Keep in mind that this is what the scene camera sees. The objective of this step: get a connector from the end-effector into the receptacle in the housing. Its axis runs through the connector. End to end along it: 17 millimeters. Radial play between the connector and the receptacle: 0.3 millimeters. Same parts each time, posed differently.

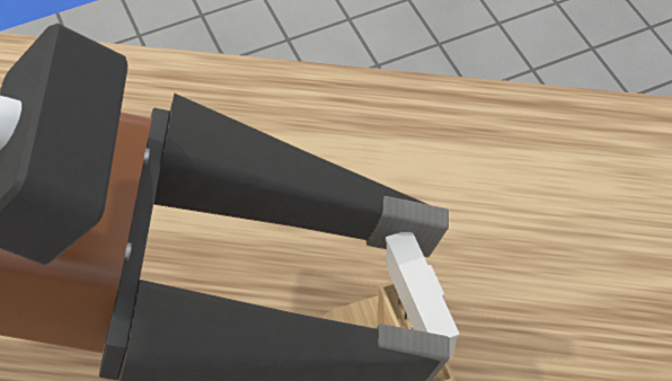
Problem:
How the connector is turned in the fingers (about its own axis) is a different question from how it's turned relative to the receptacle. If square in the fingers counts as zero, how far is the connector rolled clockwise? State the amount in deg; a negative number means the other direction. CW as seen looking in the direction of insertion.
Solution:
-23
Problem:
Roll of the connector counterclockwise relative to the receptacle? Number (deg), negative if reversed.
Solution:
0
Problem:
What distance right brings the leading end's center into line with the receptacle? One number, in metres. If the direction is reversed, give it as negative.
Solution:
0.0001
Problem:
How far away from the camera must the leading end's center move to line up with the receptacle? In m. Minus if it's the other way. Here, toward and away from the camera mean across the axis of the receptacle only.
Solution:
-0.0001
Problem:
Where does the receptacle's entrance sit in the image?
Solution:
[416, 331]
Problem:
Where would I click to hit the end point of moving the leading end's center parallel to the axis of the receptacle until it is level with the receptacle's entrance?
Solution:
[415, 331]

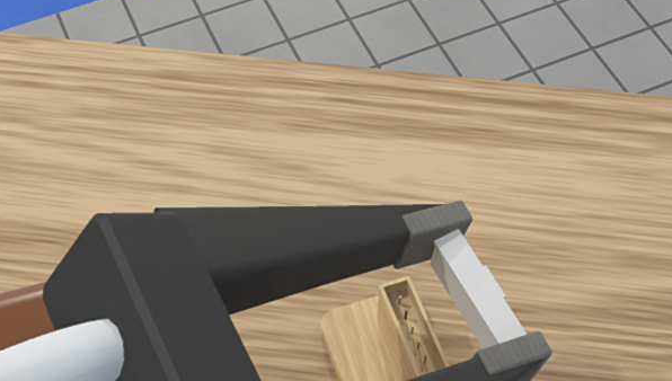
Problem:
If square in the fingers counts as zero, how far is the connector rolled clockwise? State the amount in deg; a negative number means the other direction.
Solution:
-4
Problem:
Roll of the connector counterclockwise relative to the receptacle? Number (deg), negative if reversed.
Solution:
9
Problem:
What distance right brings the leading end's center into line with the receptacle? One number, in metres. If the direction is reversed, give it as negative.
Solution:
-0.0171
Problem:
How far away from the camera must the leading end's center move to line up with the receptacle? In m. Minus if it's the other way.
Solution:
0.0029
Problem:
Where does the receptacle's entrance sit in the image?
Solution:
[416, 331]
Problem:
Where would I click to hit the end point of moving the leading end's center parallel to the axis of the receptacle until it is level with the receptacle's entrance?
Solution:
[464, 348]

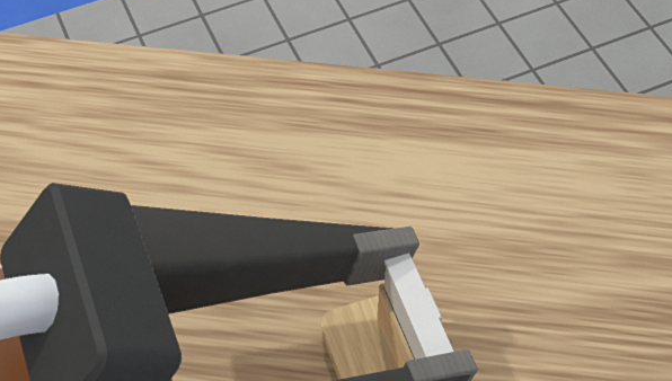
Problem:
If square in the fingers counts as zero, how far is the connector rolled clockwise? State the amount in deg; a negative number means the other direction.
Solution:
0
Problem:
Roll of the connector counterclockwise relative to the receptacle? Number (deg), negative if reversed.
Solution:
0
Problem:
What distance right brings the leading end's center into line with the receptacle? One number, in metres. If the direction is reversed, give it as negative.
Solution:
0.0000
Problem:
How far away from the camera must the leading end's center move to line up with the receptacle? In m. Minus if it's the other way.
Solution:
0.0000
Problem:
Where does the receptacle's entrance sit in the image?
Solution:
[416, 331]
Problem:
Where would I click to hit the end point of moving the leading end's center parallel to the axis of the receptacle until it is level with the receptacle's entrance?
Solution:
[416, 331]

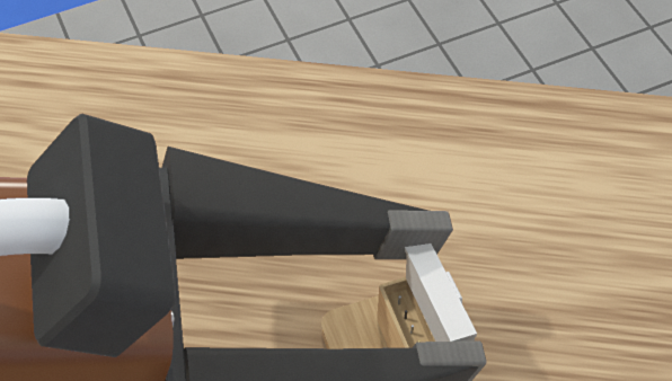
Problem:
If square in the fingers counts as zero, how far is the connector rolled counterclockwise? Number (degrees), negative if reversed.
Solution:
10
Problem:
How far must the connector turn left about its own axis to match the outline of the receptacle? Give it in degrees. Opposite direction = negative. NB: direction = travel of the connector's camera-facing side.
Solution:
-1
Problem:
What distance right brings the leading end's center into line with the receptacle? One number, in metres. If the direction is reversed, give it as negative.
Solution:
-0.0069
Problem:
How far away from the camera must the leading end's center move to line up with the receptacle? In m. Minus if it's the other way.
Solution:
-0.0045
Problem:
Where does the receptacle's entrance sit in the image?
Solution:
[416, 331]
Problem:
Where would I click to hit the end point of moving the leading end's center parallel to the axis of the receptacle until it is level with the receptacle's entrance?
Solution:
[437, 322]

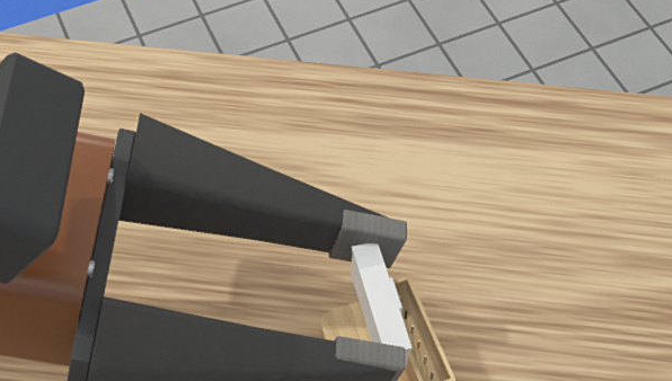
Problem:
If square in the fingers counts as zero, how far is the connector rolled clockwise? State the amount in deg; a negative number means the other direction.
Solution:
-18
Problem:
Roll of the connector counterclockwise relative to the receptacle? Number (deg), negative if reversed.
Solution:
-5
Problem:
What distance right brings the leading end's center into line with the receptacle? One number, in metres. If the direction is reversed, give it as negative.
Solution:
0.0135
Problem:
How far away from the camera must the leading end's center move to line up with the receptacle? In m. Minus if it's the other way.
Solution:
-0.0014
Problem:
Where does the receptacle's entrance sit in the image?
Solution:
[416, 331]
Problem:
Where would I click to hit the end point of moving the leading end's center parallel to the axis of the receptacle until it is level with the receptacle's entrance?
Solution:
[377, 323]

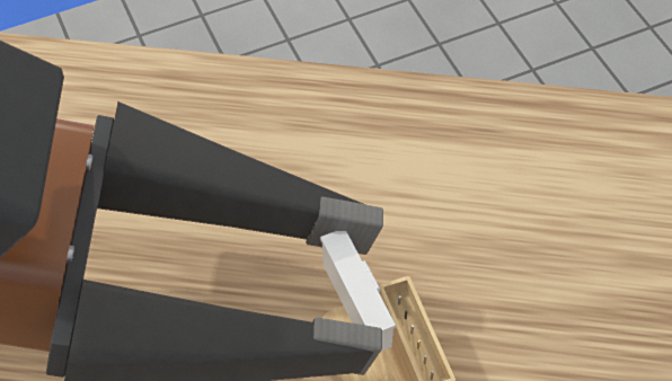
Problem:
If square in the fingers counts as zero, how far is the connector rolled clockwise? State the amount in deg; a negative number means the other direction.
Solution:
-26
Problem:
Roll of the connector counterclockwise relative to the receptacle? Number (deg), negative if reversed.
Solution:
5
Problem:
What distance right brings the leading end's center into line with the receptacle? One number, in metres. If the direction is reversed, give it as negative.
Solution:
0.0212
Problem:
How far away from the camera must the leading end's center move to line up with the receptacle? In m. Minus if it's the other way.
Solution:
-0.0070
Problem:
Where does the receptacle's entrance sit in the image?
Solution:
[416, 331]
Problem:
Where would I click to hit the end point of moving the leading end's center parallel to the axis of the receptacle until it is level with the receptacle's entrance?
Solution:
[356, 307]

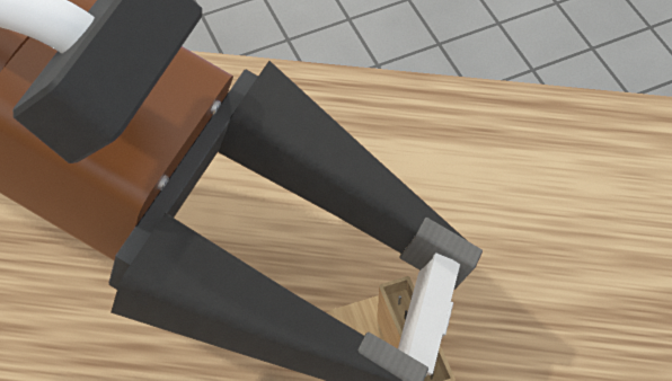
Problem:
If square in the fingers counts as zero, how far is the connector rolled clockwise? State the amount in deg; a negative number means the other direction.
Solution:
-11
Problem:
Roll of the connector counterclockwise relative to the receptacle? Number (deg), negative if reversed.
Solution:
-35
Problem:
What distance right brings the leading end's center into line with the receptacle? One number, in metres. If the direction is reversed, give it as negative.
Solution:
0.0001
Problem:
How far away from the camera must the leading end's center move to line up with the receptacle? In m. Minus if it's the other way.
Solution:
0.0001
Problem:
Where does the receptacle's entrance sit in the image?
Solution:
[416, 331]
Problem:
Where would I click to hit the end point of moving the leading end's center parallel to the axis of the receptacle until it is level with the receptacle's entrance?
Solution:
[415, 331]

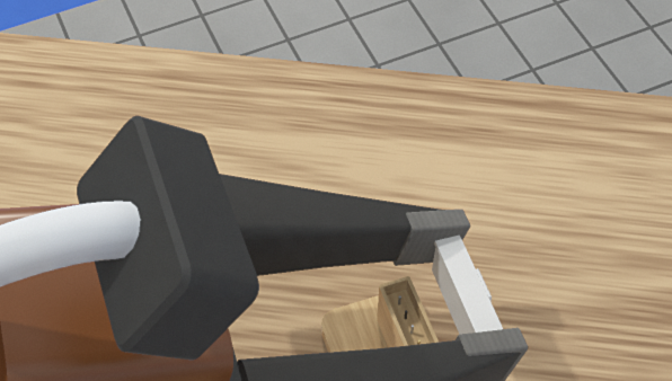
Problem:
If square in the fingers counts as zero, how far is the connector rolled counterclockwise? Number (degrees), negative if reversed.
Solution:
0
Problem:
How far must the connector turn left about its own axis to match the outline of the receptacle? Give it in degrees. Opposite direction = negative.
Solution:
-2
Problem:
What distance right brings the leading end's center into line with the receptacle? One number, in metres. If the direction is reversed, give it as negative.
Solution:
-0.0149
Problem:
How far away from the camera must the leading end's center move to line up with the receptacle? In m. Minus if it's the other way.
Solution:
-0.0088
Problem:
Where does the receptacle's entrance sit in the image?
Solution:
[416, 331]
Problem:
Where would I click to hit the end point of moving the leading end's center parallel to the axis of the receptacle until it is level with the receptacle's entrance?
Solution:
[462, 316]
